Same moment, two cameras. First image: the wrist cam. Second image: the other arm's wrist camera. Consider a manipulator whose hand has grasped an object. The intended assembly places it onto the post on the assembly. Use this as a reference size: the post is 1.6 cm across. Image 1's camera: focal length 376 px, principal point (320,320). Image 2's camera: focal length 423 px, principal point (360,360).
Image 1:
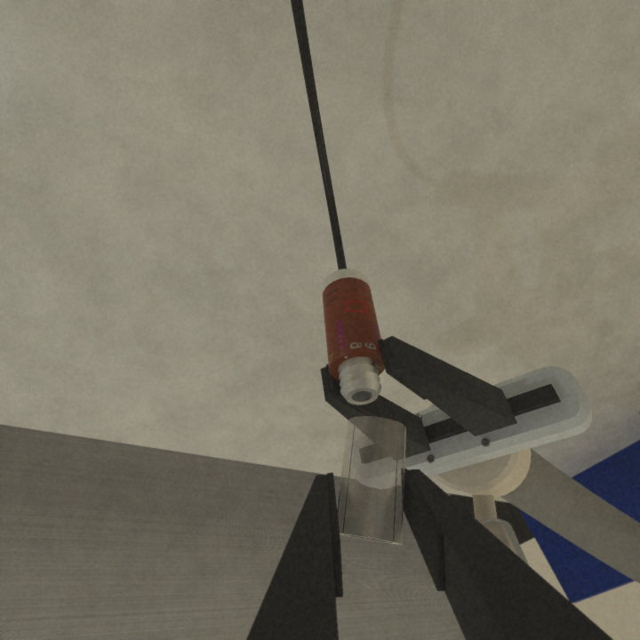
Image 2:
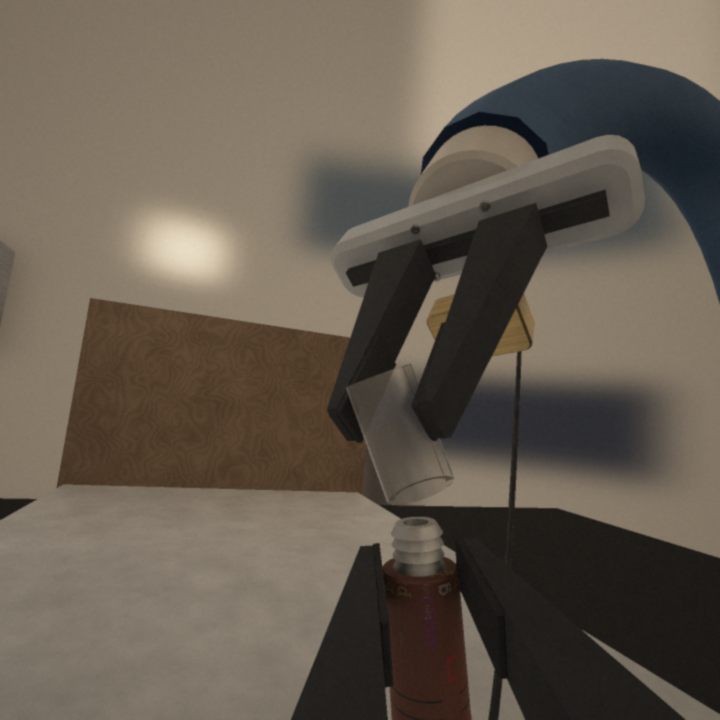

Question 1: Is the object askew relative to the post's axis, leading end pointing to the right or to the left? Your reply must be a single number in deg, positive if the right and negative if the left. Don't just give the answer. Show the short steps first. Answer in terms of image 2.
Leading end at (420,489)
30 mm back along its center line: (386,395)
If it were straight, that would be at (412,390)
The difference has a component of 26.9 px to the left
At about 3.25 px/mm, that's 26.9 / 3.25 = 8.3 mm
Its back end leans asin(8.3 / 30) = 16° that way, so its leading end points to the right
Answer: 16
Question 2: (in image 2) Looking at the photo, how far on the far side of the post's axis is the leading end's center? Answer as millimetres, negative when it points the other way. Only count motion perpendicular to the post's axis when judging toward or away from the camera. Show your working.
Image 2: leading end at (420,489), post at (415,522)
Image 1: leading end at (376,425), post at (362,396)
Let g be the gap along the axis, d the offset away from image 2's camera, and s the offset to the right in image 2
s ≈ 2.2 mm
In image 2 it looks 9.1 mm out along the axis: 0.97 g + 0.26 d = 9.1
In image 1 it looks 11.0 mm out along the axis: 0.87 g - 0.47 d - 0.17 s = 11.0
Solving: g = 10.6 mm, d = -4.6 mm
Answer: -4.6
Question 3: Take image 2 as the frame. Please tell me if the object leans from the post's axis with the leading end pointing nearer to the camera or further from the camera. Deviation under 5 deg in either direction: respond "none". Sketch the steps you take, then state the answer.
If it were straight, the object would be seen about 79° from end-on
It's seen about 76° from end-on
Its back end leans 79 - 76 = 3° nearer to the camera, so its leading end points further from the camera
Answer: none
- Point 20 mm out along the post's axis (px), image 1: (369,447)
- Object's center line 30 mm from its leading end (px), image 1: (369,515)
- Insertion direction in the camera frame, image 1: [-0.06, -0.74, 0.67]
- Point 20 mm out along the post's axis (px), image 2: (410,456)
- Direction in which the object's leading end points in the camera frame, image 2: [0.34, 0.94, -0.07]
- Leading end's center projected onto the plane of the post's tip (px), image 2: (423,526)
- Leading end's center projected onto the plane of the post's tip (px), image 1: (372,399)
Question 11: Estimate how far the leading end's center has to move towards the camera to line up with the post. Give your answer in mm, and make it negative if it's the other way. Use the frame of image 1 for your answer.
3.5
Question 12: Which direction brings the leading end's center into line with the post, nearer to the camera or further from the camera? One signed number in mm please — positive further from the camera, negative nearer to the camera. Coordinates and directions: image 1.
-3.5
